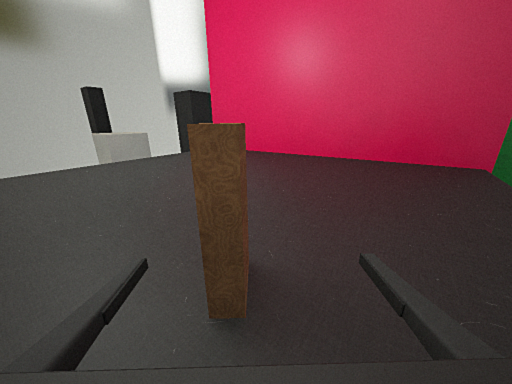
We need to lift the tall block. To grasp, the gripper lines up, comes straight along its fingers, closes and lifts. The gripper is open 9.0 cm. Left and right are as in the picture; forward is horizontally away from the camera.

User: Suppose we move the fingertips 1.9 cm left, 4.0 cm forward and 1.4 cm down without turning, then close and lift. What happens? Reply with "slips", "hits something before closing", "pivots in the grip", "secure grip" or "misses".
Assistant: secure grip
